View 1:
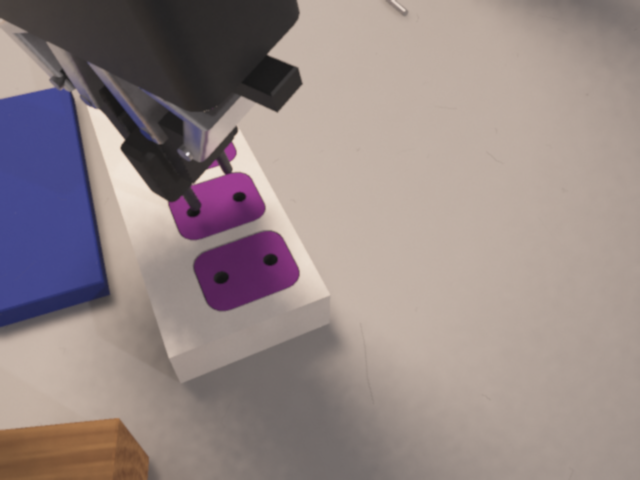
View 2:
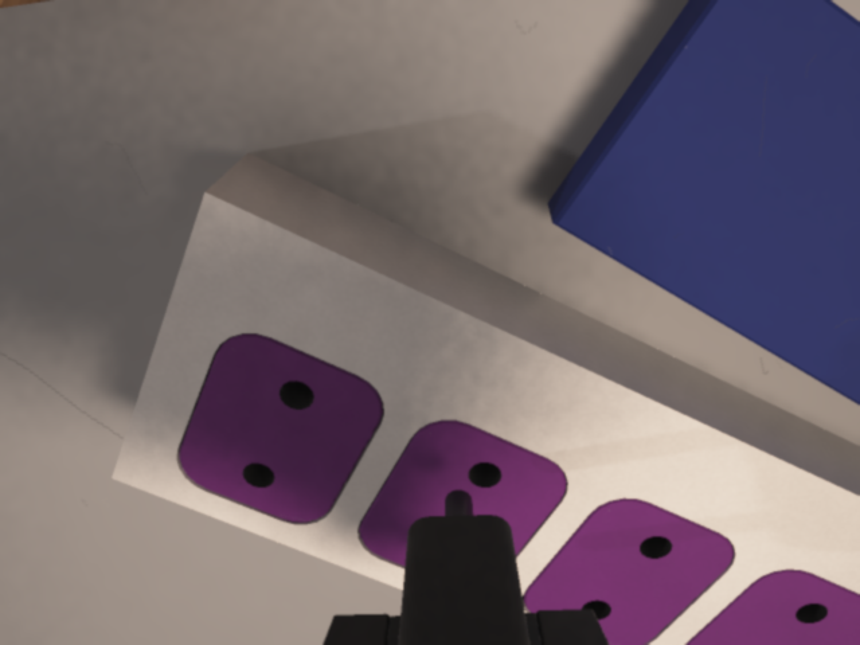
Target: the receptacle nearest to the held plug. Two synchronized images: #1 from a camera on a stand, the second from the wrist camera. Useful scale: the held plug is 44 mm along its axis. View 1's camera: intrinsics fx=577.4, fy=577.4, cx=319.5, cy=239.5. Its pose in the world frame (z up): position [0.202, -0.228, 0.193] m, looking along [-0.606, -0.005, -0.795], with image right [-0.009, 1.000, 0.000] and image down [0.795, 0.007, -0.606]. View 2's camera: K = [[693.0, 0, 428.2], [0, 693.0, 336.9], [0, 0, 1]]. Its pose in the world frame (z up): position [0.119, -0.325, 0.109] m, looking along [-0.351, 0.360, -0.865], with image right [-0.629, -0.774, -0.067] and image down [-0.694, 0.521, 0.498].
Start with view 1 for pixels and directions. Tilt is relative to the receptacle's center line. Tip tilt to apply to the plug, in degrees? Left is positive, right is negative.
+11°
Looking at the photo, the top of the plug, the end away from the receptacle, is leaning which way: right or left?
left
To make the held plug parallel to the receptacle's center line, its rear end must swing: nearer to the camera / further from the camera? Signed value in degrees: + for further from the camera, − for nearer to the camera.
5
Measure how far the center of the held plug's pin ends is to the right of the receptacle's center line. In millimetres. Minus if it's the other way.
-0.2
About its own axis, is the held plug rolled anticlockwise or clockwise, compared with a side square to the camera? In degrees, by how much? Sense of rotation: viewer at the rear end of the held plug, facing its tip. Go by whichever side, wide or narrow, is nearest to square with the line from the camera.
Anticlockwise, 25 degrees
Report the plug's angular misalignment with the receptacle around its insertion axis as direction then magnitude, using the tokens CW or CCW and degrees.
CCW 29
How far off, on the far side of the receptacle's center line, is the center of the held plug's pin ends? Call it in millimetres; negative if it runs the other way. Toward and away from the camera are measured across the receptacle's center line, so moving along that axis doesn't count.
0.4
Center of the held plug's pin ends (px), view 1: (212, 188)
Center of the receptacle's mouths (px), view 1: (216, 204)
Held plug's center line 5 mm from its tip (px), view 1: (208, 180)
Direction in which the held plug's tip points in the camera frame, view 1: [0.17, 0.49, 0.86]
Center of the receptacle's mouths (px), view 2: (459, 511)
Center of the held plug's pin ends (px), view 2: (460, 551)
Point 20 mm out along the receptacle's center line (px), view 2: (455, 608)
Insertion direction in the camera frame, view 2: [0.07, -0.50, 0.86]
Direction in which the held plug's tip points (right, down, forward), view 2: [0.02, -0.31, 0.95]
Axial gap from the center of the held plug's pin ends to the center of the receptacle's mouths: 8.9 mm
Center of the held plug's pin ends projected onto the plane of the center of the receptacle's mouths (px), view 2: (461, 512)
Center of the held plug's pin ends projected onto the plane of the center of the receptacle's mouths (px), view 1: (215, 203)
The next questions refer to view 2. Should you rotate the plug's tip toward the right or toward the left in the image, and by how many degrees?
Toward the right, 2°
